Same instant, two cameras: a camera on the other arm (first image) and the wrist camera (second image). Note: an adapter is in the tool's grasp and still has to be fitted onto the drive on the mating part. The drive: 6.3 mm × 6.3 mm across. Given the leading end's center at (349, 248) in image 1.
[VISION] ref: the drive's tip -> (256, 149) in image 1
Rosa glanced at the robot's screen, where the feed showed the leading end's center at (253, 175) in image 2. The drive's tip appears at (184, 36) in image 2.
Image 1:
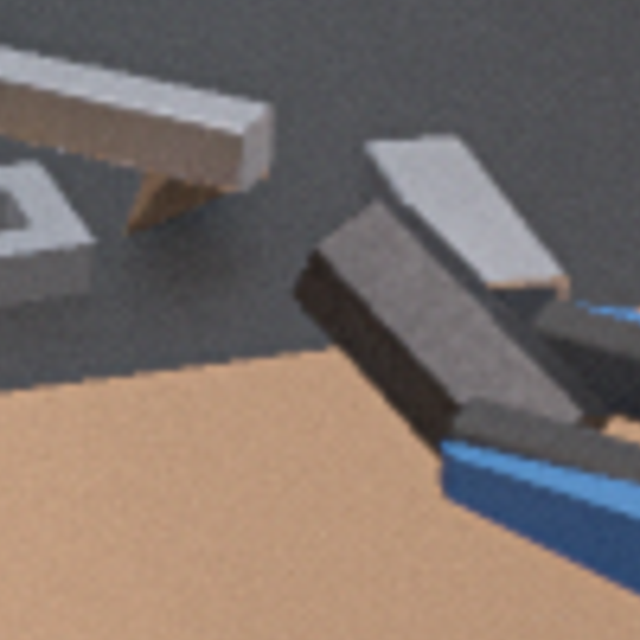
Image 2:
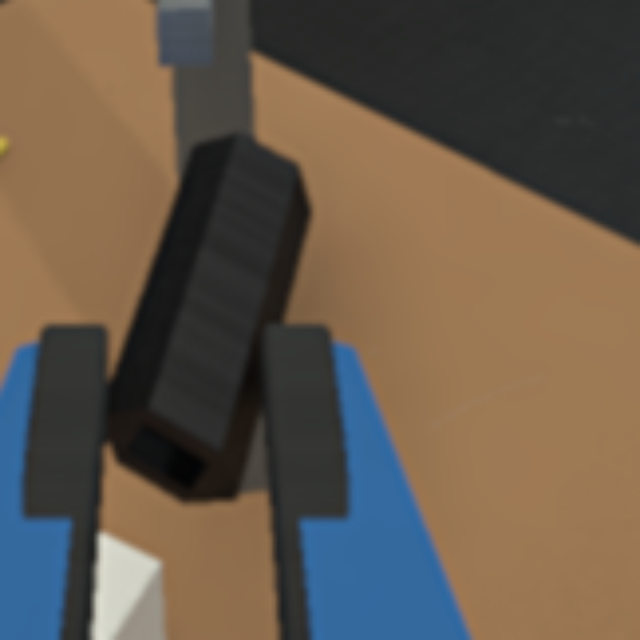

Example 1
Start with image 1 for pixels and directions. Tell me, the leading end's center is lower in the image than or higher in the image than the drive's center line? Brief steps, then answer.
Leading end at (349, 248), drive at (256, 149)
Gap along the axis ≈ 6.5 mm
Pushed straight on, it lands at (283, 232)
Its miss has a component of 74.2 px toward the bottom of the picture
Scale that way ≈ 10.85 px/mm
Offset = 74.2 / 10.85 = 6.8 mm
=> Lower

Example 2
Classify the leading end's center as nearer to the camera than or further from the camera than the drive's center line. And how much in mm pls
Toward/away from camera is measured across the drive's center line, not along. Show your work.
Image 1: leading end at (349, 248), drive at (256, 149)
Image 2: leading end at (253, 175), drive at (184, 36)
Let g be the gap along the axis, d the offset away from image 1's camera, and s the offset downward in image 1
s ≈ 6.8 mm
In image 1 it looks 10.3 mm out along the axis: 0.93 g + 0.36 d - 0.01 s = 10.3
In image 2 it looks 7.9 mm across the axis (right is positive): 0.92 d - 0.4 s = 7.9
Solving: g = 6.7 mm, d = 11.5 mm
=> Further, 11.5 mm

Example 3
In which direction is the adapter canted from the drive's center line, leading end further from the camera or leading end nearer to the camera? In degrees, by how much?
Further, 7 degrees

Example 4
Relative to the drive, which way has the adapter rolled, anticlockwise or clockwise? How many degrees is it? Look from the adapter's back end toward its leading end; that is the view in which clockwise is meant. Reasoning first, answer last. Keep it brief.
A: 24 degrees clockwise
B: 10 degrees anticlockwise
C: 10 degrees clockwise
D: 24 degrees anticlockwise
Across its leading end, its midline runs from (307, 295) to (392, 200)
Matched to the drive, that would run from (323, 292) to (376, 202)
So it's rolled about 24° clockwise
=> A

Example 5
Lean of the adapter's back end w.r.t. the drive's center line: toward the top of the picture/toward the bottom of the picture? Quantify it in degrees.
Down, 31 degrees

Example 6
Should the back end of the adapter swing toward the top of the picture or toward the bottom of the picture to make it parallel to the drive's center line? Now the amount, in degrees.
Up, 31 degrees
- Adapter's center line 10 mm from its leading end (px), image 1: (421, 325)
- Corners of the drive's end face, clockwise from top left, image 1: (242, 130), (272, 104), (270, 167), (240, 194)
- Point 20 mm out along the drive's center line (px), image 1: (474, 198)
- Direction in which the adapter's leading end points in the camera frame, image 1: [-0.52, -0.65, 0.56]
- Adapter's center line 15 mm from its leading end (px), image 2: (208, 322)
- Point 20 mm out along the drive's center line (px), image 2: (181, 146)
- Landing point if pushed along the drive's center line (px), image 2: (251, 138)

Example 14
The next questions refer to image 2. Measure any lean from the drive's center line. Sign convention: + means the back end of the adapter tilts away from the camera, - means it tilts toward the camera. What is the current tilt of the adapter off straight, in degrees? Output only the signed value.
+26

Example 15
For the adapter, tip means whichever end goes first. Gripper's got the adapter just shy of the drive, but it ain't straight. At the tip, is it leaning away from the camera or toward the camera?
Toward

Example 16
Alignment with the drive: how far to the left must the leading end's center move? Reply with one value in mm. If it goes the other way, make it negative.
7.4

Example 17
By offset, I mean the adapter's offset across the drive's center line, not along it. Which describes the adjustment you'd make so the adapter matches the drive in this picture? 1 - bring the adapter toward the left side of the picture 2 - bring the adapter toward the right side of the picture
1
